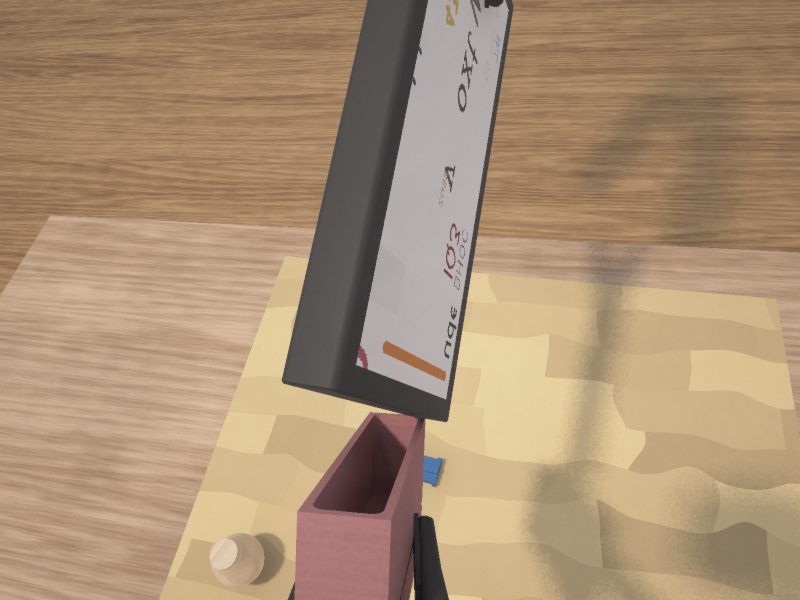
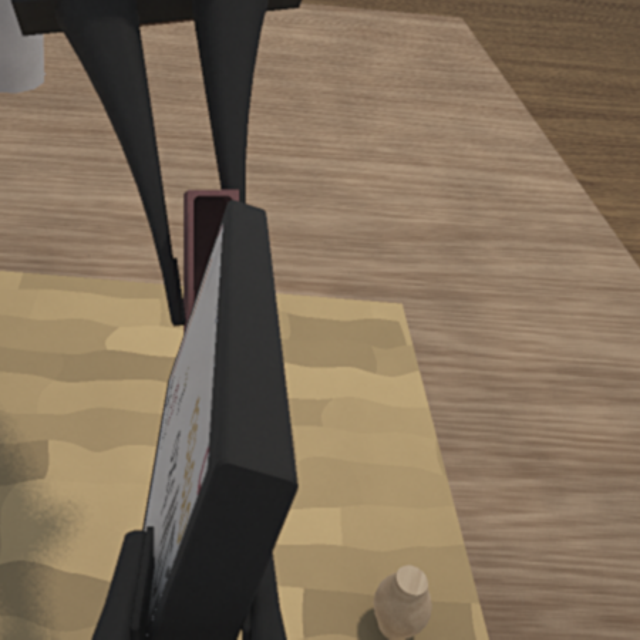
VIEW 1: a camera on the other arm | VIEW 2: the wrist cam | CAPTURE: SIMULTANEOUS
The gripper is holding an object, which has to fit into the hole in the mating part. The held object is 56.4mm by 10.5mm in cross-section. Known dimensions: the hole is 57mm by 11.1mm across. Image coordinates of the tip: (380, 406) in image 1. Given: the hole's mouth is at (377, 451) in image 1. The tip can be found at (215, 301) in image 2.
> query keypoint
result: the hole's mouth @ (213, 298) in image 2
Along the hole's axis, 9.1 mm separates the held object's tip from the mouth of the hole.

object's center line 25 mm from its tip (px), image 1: (402, 286)
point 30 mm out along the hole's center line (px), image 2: (223, 310)
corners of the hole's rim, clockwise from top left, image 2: (193, 195), (233, 195), (234, 400), (194, 401)
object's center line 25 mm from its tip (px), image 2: (212, 341)
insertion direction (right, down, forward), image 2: [-0.09, 0.01, 1.00]
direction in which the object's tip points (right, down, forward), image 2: [0.01, -0.28, 0.96]
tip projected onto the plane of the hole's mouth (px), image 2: (212, 297)
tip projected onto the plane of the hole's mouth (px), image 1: (378, 451)
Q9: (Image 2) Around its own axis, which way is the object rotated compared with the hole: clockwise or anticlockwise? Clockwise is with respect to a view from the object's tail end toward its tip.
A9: clockwise
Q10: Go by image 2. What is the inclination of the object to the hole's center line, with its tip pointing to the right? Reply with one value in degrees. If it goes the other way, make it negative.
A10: 6
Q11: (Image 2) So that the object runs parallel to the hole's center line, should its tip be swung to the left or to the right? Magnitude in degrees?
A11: left, 6 degrees
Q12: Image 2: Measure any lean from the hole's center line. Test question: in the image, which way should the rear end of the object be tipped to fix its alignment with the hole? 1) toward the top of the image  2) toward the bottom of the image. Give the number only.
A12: 1
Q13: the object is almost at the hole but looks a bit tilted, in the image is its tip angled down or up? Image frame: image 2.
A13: its tip is angled up.
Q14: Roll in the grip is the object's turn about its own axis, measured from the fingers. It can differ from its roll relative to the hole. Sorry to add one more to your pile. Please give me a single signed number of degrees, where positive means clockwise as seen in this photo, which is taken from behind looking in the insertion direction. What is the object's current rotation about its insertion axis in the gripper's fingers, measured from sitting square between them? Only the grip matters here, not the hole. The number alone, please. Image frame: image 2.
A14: 17
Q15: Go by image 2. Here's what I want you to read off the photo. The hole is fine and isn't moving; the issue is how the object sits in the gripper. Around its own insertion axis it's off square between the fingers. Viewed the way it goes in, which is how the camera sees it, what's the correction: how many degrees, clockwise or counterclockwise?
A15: 17 degrees counterclockwise
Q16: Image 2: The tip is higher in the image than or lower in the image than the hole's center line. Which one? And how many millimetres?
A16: higher, 0.1 mm
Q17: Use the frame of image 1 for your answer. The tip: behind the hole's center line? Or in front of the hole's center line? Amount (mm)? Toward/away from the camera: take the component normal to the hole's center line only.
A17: in front, 0.1 mm
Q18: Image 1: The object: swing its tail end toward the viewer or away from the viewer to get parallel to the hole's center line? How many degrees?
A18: toward, 16 degrees
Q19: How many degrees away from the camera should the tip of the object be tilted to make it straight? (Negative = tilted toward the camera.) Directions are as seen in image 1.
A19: 16°
